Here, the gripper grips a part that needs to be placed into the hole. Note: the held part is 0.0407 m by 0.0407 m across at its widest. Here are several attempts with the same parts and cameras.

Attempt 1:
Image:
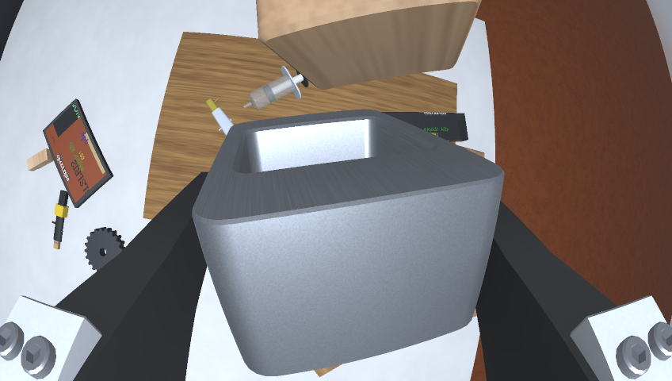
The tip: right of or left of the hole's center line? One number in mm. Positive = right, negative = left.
+14.2
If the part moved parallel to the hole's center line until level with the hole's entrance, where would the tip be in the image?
[382, 140]

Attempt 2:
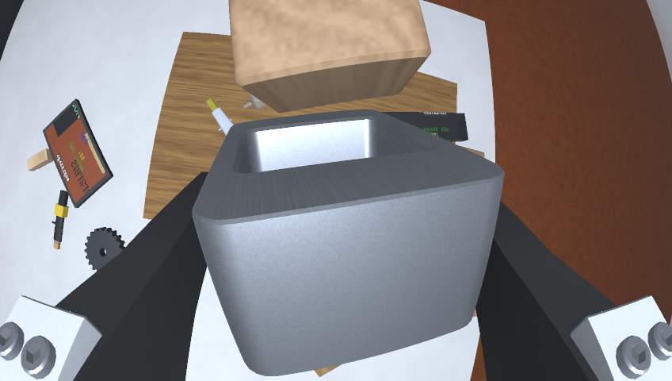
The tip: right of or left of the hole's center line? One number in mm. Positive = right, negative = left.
+3.9
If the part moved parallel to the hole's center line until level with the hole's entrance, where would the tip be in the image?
[339, 133]

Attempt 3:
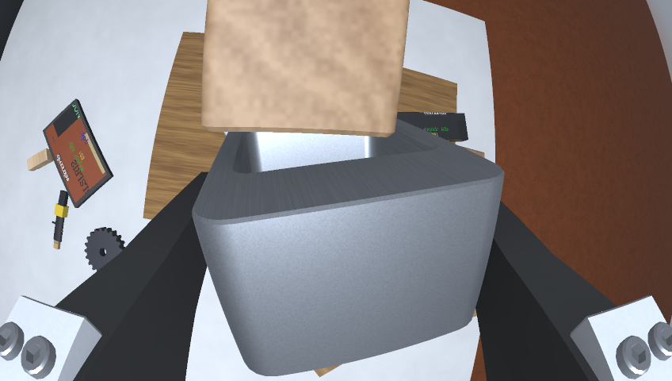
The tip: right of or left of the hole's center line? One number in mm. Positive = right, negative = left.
-7.7
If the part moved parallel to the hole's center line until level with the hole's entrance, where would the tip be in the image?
[294, 137]

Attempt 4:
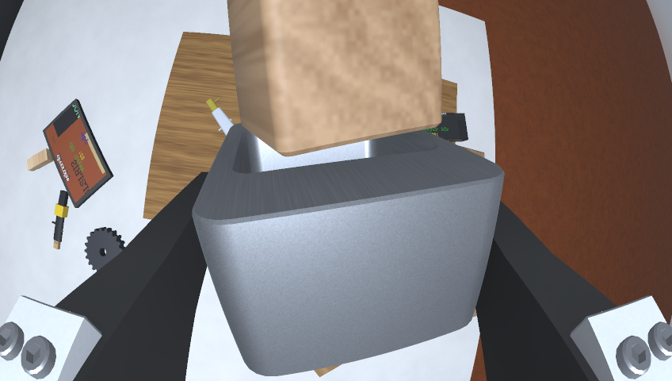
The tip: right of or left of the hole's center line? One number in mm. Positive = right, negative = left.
+2.2
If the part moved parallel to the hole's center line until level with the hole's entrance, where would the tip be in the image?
[332, 134]

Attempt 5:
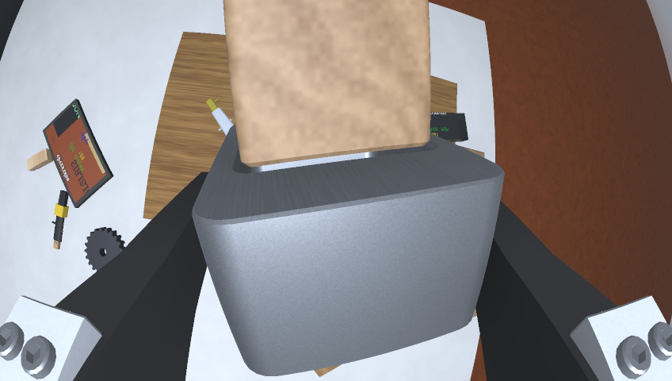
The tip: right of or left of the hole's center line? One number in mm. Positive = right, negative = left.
0.0
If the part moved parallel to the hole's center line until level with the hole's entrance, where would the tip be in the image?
[324, 135]

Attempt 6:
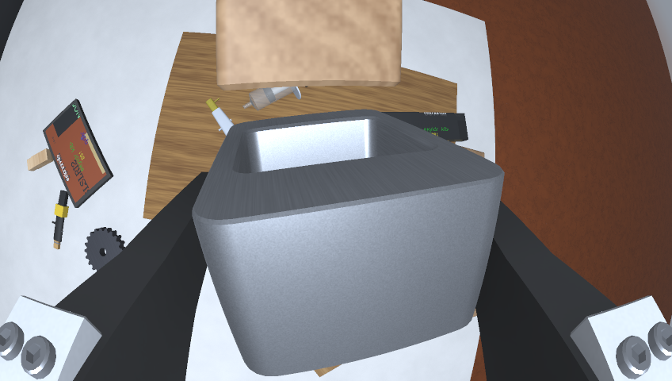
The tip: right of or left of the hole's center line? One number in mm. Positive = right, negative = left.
-6.4
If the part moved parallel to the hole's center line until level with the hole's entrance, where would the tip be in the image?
[299, 133]

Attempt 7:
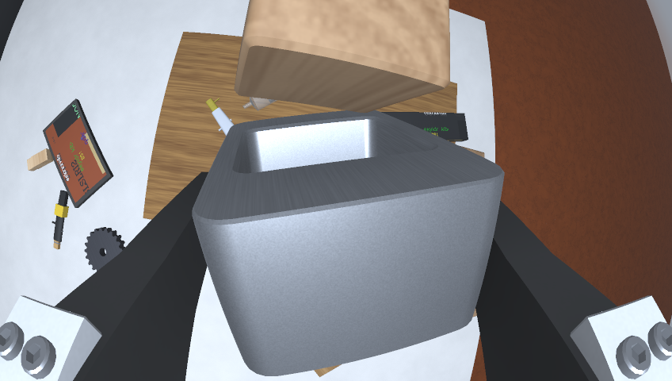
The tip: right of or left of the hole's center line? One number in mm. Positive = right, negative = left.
+1.1
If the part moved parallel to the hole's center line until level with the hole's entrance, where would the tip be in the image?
[329, 141]

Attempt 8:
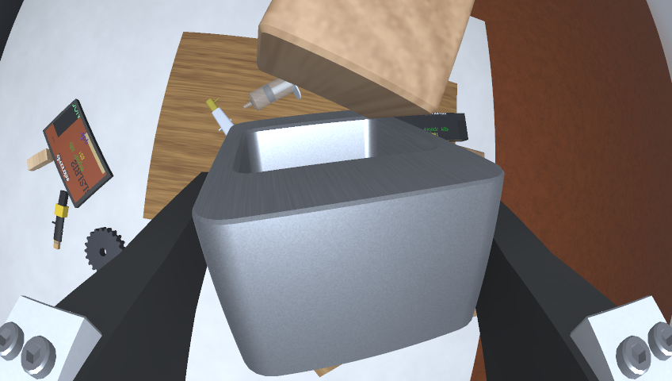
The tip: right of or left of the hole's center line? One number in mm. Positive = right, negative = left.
+2.4
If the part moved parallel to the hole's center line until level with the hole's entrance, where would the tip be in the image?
[333, 134]
